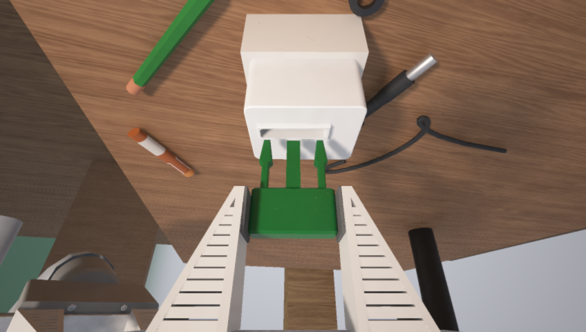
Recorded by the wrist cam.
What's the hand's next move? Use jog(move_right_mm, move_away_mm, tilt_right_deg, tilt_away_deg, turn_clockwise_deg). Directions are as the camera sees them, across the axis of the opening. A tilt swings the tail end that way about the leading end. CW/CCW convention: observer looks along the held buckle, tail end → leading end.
jog(0.0, -0.4, 0, 0, 0)

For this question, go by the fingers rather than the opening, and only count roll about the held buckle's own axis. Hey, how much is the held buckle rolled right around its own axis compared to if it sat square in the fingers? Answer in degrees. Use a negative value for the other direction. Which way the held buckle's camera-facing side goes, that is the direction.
0.0

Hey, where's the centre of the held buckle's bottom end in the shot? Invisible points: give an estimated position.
(293, 143)

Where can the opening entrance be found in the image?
(293, 133)

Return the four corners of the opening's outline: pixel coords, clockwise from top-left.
(259, 129), (327, 129), (326, 138), (261, 137)

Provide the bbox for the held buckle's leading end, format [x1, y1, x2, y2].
[263, 139, 323, 146]

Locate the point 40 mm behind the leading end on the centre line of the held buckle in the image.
(292, 221)

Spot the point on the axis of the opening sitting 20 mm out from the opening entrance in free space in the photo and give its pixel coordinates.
(293, 168)

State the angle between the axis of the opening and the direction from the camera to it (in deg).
52.6°

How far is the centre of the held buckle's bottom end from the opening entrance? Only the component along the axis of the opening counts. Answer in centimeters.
0.55 cm

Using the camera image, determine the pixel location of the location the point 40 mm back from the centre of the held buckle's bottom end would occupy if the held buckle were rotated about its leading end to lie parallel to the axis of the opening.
(293, 221)

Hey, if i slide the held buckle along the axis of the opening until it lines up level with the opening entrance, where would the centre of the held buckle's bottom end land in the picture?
(293, 134)
